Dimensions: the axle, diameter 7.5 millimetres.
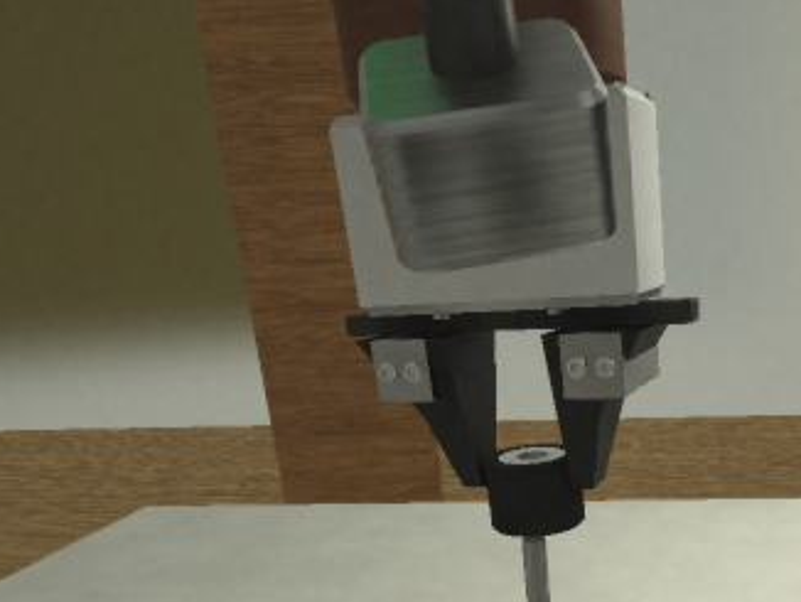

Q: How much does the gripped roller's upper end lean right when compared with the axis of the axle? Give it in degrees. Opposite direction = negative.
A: -2
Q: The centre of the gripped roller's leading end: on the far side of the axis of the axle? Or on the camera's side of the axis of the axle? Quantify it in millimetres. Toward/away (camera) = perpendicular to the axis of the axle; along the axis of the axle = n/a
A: Unclear from this view: somewhere between 6.0 mm to the camera's side and 4.0 mm to the far side. A closer look or another angle would help.
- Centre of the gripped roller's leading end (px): (539,522)
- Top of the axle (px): (533,538)
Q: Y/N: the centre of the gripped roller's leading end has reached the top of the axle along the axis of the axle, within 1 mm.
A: No
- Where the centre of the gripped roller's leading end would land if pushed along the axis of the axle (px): (540,536)
